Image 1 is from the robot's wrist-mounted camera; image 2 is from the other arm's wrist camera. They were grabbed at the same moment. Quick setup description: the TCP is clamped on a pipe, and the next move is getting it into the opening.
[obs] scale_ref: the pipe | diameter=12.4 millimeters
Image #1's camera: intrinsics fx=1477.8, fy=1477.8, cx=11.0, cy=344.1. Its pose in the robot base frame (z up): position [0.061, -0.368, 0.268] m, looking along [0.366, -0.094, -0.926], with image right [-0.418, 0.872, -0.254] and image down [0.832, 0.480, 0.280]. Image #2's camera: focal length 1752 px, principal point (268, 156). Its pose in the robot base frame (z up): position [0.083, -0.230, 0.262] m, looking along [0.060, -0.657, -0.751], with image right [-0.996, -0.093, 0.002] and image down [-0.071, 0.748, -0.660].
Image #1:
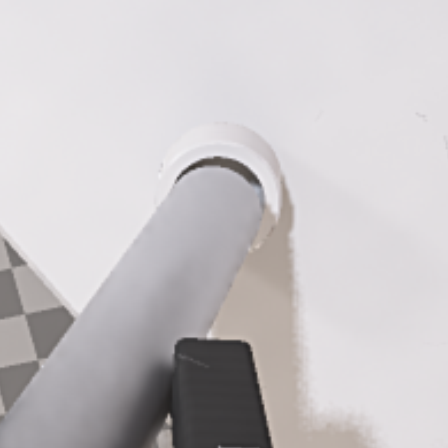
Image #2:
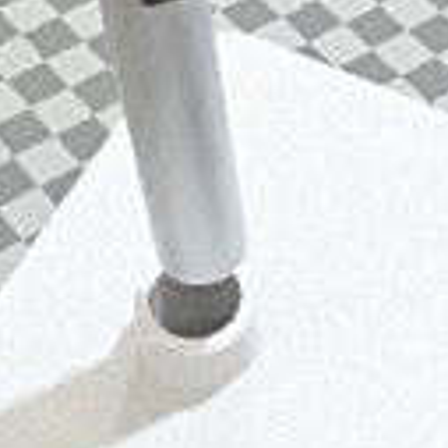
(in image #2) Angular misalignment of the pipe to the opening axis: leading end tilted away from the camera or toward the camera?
Toward
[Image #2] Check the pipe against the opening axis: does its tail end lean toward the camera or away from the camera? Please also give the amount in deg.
Away, 7.2°
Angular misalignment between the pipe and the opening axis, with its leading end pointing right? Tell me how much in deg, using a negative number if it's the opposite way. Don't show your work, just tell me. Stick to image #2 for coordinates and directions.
+0.5
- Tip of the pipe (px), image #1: (213, 213)
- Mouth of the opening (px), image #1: (217, 202)
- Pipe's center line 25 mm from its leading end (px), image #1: (175, 275)
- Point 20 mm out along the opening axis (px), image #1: (210, 250)
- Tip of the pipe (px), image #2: (202, 246)
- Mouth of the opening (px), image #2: (195, 297)
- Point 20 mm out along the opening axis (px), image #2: (180, 217)
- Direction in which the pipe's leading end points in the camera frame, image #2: [0.09, 0.66, 0.74]
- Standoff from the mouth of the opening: 11.6 mm
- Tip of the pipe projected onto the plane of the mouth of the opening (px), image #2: (210, 291)
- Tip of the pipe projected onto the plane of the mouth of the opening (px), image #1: (217, 187)
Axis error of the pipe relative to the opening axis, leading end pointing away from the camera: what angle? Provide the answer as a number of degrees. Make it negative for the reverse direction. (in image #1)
0.0
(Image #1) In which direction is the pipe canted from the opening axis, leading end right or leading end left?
Right
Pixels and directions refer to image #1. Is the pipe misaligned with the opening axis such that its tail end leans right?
No
